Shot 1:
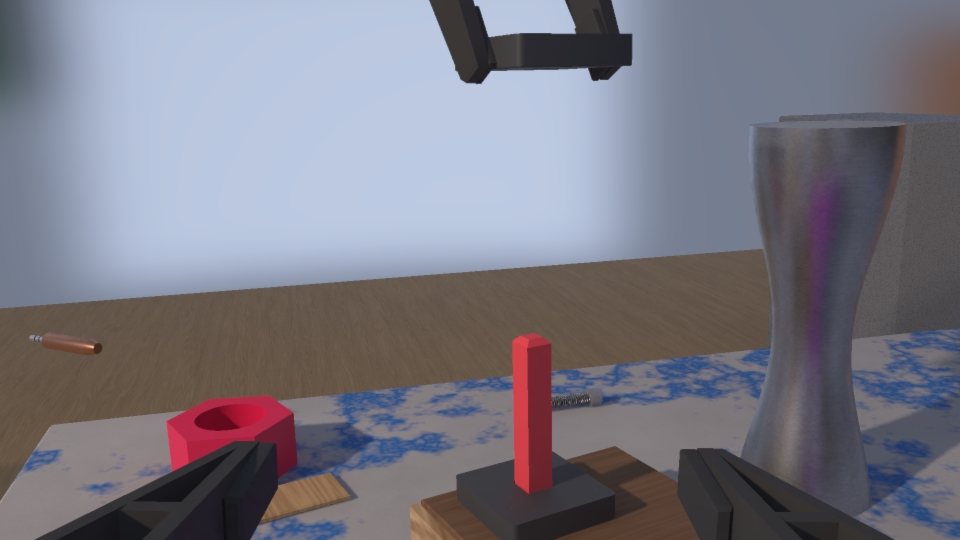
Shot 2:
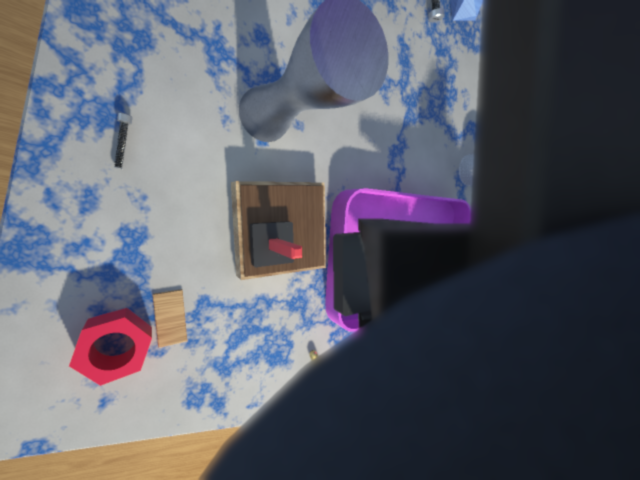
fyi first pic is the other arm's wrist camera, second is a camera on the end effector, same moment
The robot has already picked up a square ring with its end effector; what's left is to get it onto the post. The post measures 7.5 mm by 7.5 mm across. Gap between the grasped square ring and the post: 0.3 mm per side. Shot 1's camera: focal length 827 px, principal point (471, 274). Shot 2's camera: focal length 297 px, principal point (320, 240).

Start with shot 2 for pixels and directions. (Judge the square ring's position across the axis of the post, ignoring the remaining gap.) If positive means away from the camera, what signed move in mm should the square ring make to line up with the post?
+2 mm
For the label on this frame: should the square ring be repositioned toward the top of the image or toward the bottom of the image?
Bottom
